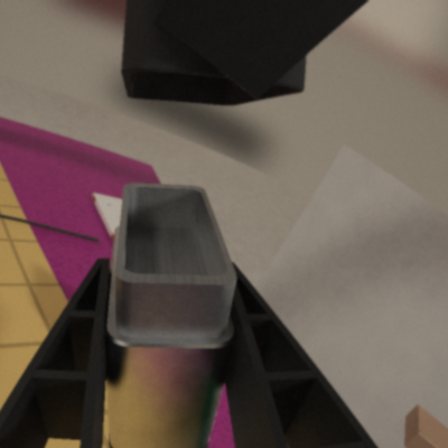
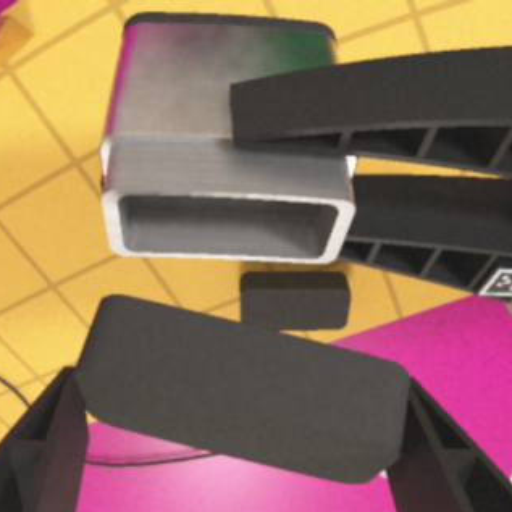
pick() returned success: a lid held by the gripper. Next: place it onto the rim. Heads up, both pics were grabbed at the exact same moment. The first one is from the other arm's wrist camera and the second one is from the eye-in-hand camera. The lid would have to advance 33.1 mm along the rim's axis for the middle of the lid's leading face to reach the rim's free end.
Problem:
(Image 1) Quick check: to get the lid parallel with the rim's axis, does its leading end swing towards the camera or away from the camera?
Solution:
Away
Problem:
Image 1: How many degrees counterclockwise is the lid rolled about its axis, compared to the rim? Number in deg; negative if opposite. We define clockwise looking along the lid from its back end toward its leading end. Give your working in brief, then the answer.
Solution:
Across its leading end, its midline runs from [124, 88] to [260, 100]
Matched to the rim, that would run from [124, 88] to [260, 100]
So it's rolled about 0°
Answer: 0
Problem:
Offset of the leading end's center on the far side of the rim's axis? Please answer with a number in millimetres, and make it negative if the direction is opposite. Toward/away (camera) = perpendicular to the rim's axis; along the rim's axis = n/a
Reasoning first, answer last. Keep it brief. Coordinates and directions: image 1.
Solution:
Image 1: leading end at [194, 93], rim at [169, 222]
Image 2: leading end at [249, 360], rim at [226, 228]
Let g be the gap along the axis, d the offset away from image 1's camera, and s the offset to the right in image 1
s ≈ 3.1 mm
In image 1 it looks 28.0 mm out along the axis: 0.9 g + 0.44 d - 0.01 s = 28.0
In image 2 it looks 4.6 mm across the axis (right is positive): -0.98 d + 0.18 s = 4.6
Solving: g = 33.2 mm, d = -4.1 mm
Answer: -4.1
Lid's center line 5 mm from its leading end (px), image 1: [195, 70]
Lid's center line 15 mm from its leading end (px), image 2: [231, 432]
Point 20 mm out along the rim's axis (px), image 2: [226, 306]
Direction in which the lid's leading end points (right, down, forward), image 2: [0.23, -0.90, 0.38]
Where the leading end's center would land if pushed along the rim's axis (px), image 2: [247, 222]
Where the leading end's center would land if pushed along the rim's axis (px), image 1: [181, 230]
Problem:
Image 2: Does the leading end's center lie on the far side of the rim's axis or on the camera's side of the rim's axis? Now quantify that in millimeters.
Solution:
Camera's side, 2.2 mm
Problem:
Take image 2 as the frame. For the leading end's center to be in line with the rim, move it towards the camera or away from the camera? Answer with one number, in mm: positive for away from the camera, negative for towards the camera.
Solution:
+2.2
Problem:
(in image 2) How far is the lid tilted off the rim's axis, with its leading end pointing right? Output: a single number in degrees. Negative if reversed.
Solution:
+13
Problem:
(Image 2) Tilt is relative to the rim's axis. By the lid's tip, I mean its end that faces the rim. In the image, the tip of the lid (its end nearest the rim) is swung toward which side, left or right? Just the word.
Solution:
right
